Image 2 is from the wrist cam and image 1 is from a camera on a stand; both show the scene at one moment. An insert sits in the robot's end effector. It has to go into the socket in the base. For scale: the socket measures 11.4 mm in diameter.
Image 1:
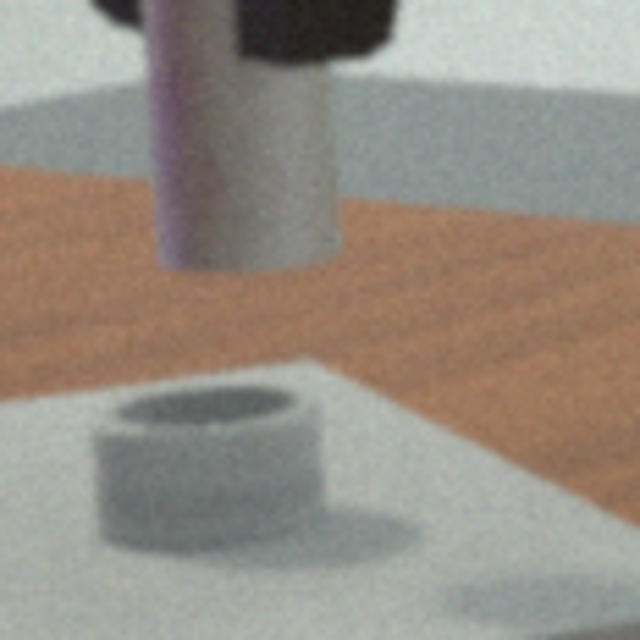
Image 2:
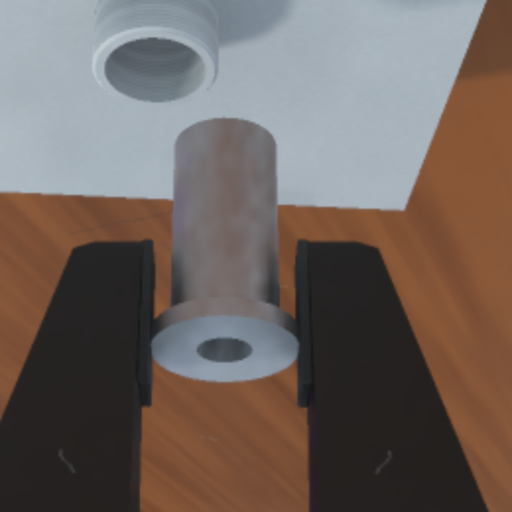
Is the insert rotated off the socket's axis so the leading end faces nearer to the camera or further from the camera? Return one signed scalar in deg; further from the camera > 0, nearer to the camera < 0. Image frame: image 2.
0
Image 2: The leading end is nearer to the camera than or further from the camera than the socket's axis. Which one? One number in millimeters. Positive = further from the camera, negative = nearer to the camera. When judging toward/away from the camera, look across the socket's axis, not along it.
-0.5
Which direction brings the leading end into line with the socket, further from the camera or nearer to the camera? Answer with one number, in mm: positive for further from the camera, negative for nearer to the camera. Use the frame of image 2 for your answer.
+0.5
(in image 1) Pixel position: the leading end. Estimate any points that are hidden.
(250, 256)
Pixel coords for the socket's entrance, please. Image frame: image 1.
(205, 406)
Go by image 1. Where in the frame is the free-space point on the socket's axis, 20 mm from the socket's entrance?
(185, 90)
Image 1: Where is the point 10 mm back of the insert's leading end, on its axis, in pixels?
(240, 93)
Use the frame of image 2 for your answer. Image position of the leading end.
(225, 148)
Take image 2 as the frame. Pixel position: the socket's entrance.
(155, 71)
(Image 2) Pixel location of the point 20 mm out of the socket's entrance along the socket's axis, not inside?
(150, 223)
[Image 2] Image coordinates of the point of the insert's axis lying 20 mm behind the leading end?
(224, 312)
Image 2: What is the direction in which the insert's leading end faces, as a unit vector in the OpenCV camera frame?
[0.02, -0.89, 0.45]
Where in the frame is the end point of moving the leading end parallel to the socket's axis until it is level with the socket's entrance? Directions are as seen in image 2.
(225, 69)
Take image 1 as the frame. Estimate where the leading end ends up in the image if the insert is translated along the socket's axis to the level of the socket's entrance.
(260, 427)
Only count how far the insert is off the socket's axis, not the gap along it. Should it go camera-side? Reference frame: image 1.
No.
